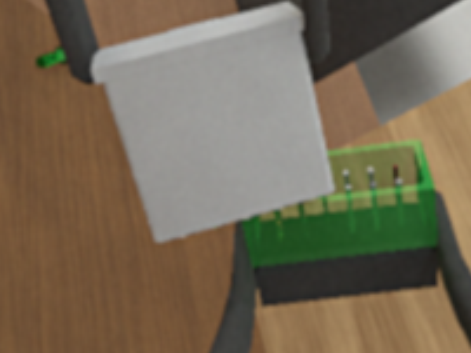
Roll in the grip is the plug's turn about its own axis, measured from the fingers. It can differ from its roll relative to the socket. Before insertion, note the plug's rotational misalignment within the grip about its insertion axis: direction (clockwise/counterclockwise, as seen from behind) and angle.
Counterclockwise, 11.4°

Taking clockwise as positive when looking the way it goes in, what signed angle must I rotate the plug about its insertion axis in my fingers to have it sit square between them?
11.4°

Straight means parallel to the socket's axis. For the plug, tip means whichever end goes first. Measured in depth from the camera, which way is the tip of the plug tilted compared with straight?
Toward the camera

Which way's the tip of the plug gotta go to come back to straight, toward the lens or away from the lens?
Away

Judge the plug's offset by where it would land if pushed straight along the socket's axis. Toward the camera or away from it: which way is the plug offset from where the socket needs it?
Toward

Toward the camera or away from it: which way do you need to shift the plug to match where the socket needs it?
Away

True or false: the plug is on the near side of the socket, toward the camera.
True

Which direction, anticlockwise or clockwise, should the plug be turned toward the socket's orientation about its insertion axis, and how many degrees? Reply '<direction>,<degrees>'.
clockwise,12.5

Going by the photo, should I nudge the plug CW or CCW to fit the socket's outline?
Nudge it 12.5° CW.

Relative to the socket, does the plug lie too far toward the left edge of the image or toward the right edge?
It lies too far toward the left edge.

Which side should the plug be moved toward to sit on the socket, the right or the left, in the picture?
right

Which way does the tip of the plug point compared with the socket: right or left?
Right

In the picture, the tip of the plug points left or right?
right
